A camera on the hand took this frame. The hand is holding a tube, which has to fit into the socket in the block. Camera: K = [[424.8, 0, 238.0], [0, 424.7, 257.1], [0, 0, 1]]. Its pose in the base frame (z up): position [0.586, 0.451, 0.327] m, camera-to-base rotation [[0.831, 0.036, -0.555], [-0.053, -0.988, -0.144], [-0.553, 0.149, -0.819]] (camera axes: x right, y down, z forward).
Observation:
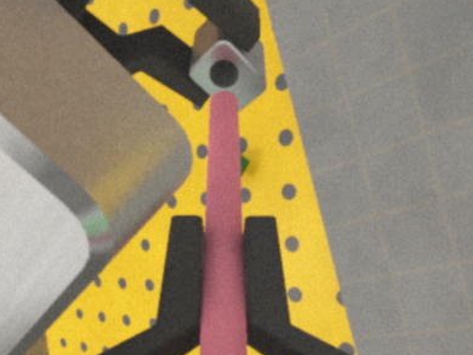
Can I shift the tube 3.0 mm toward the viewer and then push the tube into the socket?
Yes. It's already straight, so go ahead.
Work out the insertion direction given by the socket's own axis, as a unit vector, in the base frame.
[-0.37, 0.70, -0.61]
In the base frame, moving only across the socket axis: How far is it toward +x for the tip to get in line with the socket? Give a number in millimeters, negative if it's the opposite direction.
+1.2
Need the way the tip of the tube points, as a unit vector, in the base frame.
[-0.39, 0.68, -0.62]
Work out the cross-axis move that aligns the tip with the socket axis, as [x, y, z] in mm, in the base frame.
[1.2, 2.2, 1.8]
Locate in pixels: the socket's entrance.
(223, 74)
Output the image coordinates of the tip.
(224, 103)
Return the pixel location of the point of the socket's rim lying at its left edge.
(209, 73)
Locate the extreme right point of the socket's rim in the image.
(238, 74)
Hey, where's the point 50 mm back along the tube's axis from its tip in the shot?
(223, 219)
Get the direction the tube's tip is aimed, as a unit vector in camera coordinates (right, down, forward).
[-0.02, -0.78, 0.63]
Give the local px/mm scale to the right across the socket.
3.1
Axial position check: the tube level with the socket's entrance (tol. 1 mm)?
No
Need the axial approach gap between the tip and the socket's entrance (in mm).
12.0 mm
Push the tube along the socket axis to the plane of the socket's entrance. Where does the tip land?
(224, 82)
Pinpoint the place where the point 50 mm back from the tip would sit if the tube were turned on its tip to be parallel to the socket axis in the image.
(220, 223)
